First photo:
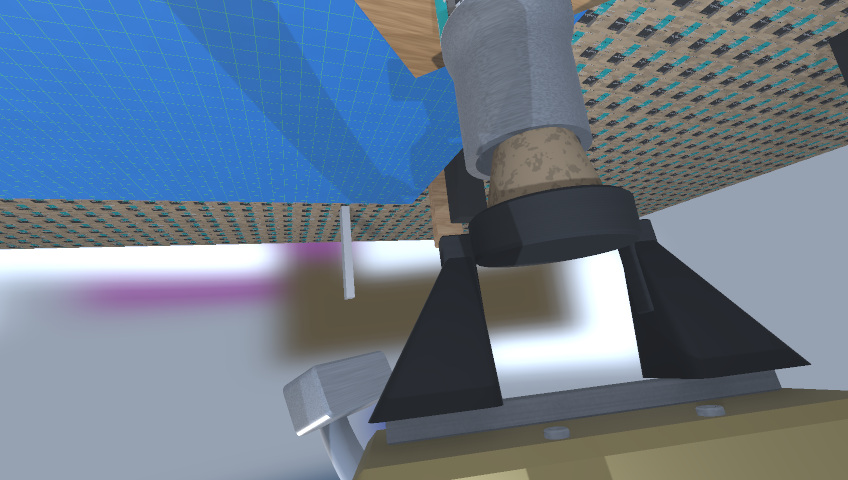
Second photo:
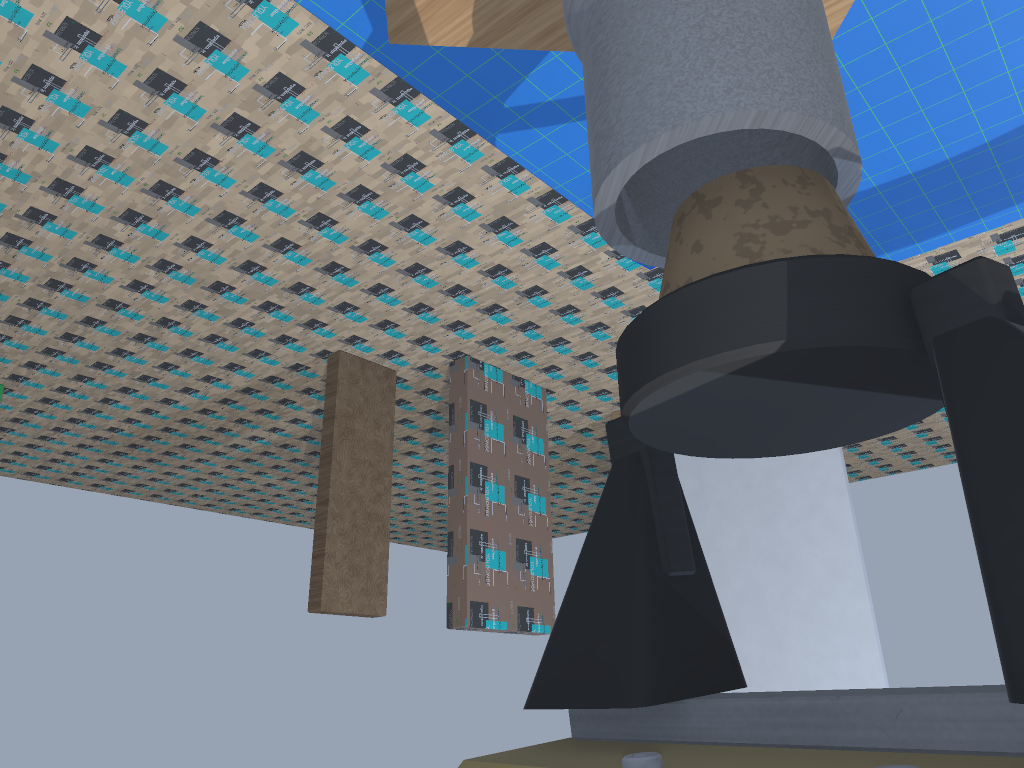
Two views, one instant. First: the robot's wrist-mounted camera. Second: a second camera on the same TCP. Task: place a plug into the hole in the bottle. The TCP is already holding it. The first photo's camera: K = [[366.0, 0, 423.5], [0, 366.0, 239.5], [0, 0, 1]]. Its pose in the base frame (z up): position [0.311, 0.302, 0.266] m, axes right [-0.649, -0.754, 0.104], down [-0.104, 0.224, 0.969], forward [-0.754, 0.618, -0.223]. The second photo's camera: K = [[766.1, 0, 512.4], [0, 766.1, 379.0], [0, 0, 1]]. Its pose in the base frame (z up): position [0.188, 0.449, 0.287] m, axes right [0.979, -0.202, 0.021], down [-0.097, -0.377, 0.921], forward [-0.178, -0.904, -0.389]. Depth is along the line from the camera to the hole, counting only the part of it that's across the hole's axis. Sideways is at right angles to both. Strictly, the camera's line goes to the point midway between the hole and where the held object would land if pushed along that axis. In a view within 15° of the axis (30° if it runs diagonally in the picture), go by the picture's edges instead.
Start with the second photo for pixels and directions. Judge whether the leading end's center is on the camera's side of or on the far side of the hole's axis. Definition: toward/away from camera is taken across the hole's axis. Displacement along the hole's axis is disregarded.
far side
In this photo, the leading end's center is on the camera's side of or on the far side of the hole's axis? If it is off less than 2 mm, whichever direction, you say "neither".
far side
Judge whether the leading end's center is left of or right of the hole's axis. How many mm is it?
right, 4 mm
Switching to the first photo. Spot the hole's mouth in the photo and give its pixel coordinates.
x=526, y=157
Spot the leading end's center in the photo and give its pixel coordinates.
x=533, y=148
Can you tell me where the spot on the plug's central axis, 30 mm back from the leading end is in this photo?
x=550, y=241
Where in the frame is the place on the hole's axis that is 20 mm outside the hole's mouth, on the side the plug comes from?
x=537, y=215
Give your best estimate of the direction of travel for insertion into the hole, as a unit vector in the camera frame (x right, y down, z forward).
[-0.10, -0.97, 0.22]
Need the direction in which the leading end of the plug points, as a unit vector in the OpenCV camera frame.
[-0.10, -0.97, 0.22]
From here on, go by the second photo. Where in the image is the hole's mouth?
x=722, y=202
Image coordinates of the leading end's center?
x=751, y=215
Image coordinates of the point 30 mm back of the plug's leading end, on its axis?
x=781, y=389
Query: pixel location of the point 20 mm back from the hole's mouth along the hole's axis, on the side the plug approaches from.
x=740, y=317
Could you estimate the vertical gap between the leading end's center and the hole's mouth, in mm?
0 mm
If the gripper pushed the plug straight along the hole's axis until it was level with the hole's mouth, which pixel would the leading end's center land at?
x=751, y=214
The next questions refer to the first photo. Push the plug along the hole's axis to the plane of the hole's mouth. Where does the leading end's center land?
x=532, y=148
